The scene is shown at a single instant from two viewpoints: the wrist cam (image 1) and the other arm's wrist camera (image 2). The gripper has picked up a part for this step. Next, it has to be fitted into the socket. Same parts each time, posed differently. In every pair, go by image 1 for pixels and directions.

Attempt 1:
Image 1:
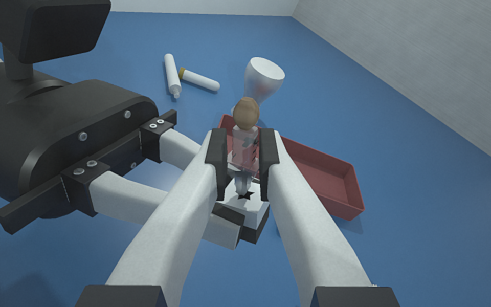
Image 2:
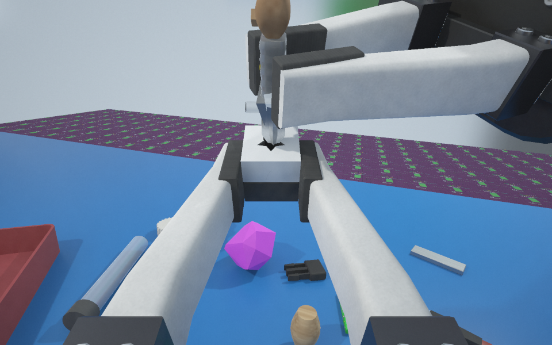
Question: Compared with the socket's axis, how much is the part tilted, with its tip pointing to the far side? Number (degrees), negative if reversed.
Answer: 1

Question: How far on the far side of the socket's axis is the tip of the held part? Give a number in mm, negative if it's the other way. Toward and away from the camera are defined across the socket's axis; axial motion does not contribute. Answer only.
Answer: 0
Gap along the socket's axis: 1 mm

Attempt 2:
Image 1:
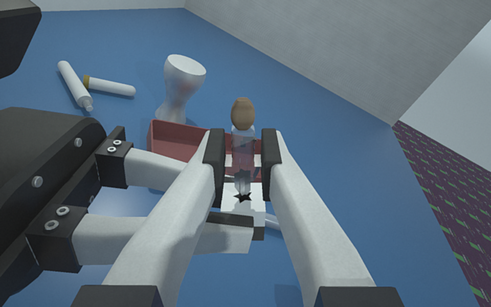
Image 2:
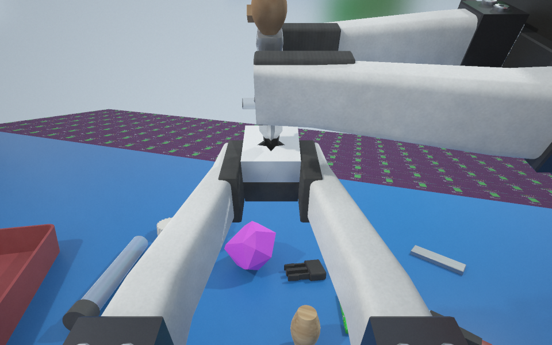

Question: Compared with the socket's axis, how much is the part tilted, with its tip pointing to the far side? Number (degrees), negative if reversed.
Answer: 0

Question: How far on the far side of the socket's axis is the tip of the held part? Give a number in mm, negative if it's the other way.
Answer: 0
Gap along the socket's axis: 3 mm

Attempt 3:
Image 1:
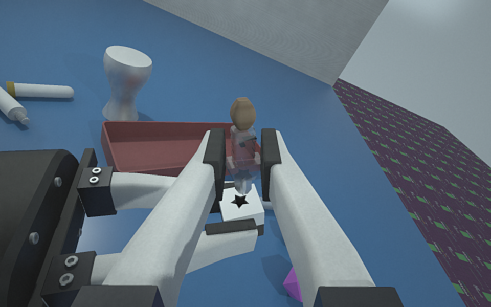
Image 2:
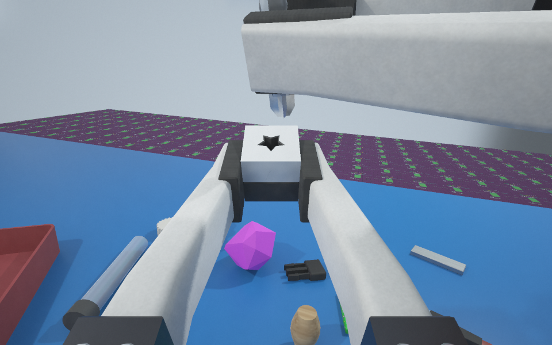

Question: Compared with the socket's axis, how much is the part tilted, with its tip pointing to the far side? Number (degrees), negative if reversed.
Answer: -6

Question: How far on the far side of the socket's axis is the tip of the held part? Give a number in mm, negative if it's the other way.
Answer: -4
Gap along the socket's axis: 12 mm
